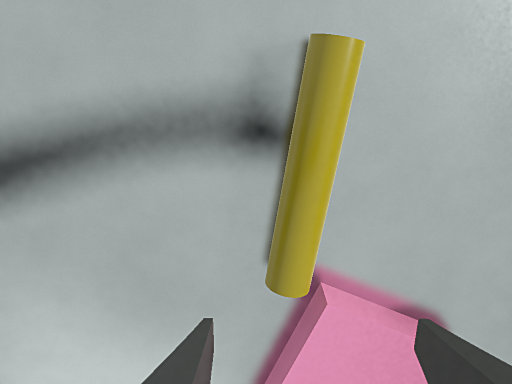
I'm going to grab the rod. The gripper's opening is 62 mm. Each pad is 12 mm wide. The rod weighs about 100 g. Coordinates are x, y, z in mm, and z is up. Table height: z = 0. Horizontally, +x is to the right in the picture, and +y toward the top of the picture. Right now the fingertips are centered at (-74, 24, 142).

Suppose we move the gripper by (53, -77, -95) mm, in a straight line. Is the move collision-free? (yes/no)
yes
